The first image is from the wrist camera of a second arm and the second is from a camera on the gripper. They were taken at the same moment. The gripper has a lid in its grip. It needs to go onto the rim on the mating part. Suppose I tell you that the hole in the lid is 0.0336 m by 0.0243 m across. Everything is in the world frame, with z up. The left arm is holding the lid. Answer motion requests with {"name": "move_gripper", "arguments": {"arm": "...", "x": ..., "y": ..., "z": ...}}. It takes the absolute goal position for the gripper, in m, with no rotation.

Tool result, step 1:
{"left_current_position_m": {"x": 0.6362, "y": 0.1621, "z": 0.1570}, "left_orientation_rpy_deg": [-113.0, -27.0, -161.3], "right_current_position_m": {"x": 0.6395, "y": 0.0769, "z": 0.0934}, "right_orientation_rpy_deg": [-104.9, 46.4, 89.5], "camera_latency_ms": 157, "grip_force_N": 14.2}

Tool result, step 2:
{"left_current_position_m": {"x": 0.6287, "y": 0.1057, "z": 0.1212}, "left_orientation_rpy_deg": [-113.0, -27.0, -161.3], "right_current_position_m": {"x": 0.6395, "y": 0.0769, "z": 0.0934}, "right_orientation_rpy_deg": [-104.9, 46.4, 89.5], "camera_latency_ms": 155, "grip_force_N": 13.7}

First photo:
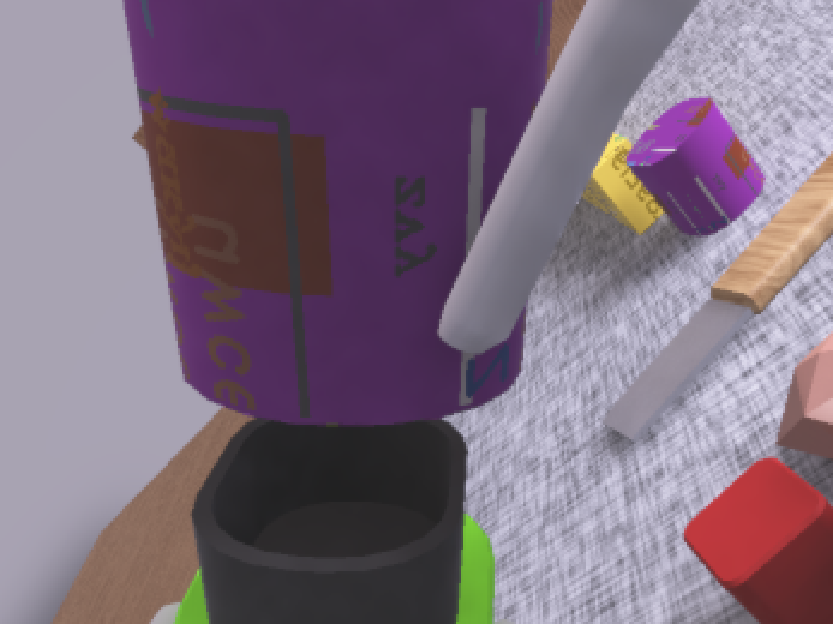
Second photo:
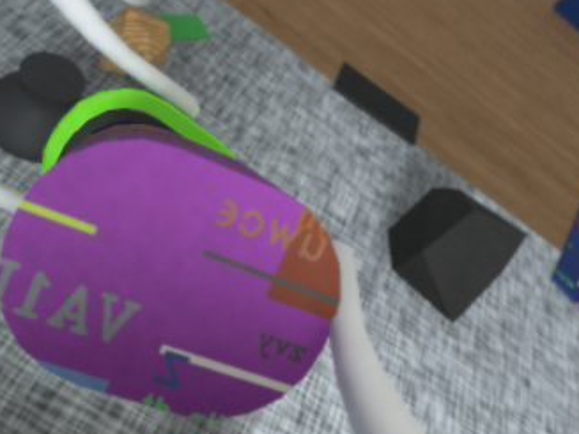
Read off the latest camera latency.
155 ms
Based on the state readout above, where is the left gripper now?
{"x": 0.6287, "y": 0.1057, "z": 0.1212}
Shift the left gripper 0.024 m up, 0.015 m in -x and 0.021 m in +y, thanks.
{"name": "move_gripper", "arguments": {"arm": "left", "x": 0.6137, "y": 0.1267, "z": 0.1452}}
